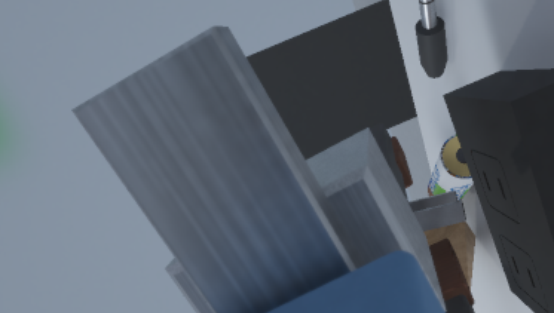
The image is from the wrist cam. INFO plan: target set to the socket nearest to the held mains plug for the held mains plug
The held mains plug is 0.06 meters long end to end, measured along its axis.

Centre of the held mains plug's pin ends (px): (460, 204)
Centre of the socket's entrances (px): (494, 184)
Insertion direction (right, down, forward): [0.92, -0.40, 0.04]
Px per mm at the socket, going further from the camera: 0.9
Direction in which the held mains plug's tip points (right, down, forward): [0.97, -0.24, -0.07]
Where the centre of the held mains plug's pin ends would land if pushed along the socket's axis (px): (500, 187)
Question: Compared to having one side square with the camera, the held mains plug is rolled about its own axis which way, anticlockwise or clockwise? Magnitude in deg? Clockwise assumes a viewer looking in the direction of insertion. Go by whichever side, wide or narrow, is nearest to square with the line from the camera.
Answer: Clockwise, 16.8 deg
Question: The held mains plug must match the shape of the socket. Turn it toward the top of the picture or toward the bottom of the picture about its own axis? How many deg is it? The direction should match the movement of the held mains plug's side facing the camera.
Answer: Down, 0.9 deg
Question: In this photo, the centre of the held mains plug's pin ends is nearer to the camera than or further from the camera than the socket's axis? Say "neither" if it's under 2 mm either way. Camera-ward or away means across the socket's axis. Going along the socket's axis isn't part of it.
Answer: Nearer
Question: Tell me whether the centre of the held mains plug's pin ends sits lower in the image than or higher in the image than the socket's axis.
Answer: Lower
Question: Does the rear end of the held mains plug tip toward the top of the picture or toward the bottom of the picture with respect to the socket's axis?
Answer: Up
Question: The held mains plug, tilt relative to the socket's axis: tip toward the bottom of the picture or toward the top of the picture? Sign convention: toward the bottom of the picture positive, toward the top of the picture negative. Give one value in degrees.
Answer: 9.7
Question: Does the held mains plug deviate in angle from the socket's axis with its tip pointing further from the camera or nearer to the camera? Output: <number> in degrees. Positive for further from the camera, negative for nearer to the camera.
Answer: -6.0
